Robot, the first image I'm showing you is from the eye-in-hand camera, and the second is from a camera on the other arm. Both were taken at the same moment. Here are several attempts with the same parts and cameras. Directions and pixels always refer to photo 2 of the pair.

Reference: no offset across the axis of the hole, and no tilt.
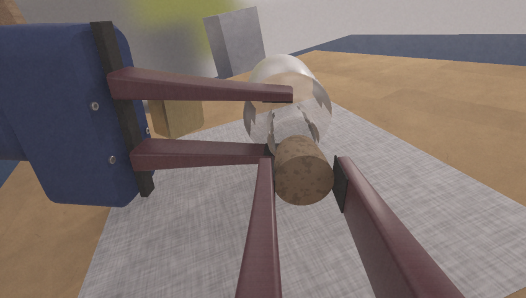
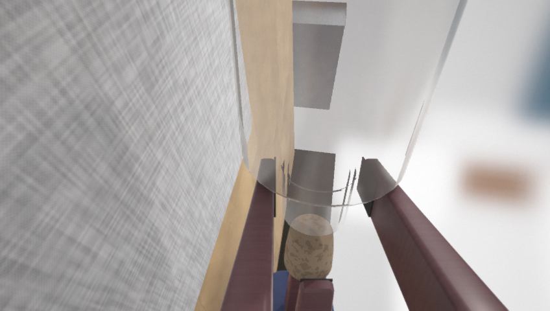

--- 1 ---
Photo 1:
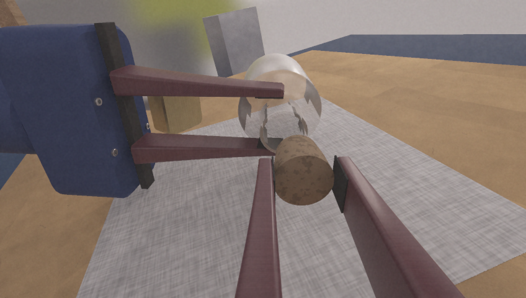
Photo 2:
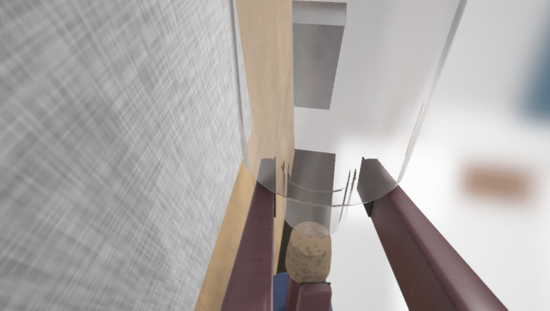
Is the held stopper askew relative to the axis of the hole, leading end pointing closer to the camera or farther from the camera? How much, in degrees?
0.0°
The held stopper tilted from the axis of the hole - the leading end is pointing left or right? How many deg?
0.0°
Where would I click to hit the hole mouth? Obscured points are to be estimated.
(313, 209)
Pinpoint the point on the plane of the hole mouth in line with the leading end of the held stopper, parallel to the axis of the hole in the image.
(315, 202)
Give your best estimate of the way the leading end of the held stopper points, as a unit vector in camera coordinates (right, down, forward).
[0.00, -0.81, -0.59]

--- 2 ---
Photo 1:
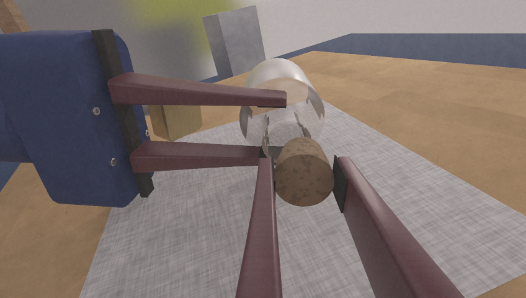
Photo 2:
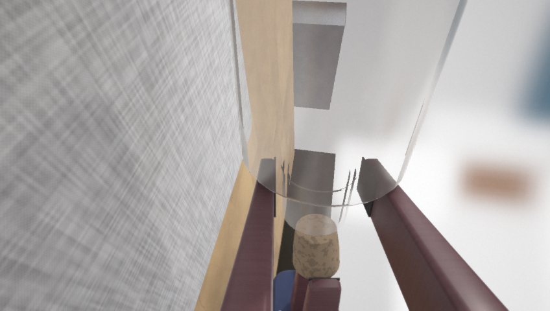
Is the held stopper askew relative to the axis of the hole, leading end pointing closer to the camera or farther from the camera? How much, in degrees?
6.0° farther
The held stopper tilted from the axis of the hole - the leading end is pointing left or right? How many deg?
5.2° left
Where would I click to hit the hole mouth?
(313, 209)
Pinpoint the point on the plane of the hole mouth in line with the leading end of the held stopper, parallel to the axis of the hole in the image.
(319, 200)
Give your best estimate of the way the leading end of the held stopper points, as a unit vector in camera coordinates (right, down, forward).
[-0.07, -0.87, -0.48]

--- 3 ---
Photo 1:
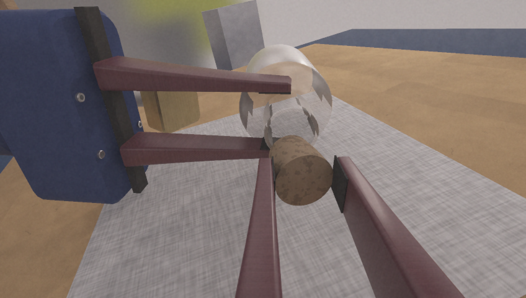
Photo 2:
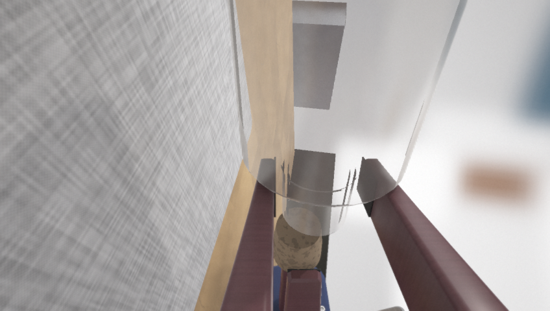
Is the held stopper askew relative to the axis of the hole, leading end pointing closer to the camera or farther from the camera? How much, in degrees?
9.9° closer
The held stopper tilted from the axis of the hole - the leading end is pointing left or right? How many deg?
0.6° right
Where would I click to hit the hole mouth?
(313, 209)
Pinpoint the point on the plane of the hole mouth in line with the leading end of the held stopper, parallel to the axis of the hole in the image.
(299, 212)
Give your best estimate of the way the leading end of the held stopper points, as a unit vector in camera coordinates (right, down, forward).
[-0.02, -0.70, -0.72]
